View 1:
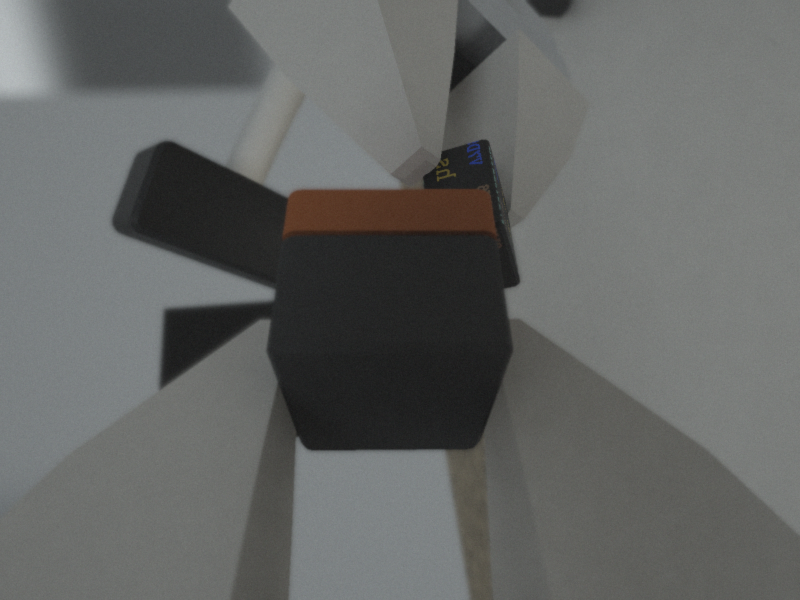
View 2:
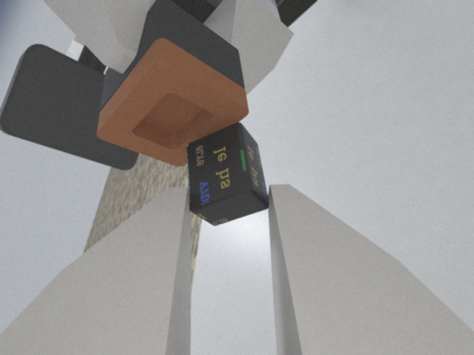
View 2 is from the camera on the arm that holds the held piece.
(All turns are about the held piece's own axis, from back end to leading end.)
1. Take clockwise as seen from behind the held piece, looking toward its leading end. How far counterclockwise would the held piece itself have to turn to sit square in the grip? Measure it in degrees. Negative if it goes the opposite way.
-27
